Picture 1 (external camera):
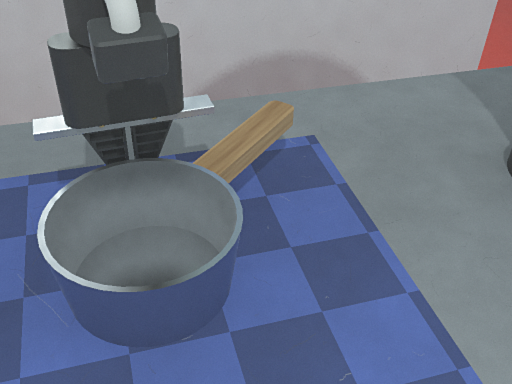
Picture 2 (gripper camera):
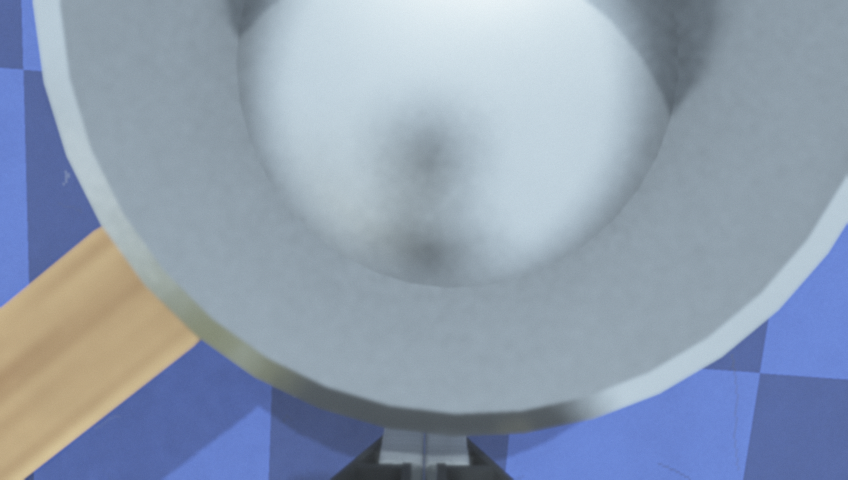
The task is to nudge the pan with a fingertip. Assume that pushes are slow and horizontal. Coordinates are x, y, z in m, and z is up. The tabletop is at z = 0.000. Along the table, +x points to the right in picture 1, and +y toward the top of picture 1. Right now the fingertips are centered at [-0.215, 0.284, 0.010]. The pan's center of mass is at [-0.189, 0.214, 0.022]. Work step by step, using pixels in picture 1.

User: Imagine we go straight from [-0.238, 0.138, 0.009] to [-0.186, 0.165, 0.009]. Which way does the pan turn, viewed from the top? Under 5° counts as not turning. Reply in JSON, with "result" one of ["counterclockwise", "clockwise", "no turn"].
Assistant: Center of mass: [156, 248]
Path: [45, 364] to [152, 324]
Looking along the push, its line passes 0.045 m right of the center of mass.
Pushing on the right turns it counterclockwise.
Answer: {"result": "counterclockwise"}
